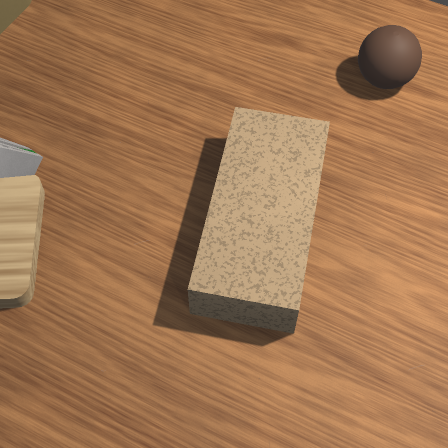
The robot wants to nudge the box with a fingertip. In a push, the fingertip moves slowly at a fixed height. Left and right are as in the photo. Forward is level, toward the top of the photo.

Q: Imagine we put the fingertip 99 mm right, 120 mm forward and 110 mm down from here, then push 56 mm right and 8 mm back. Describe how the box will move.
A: It slides, and turns clockwise by about 25° (seen from above).
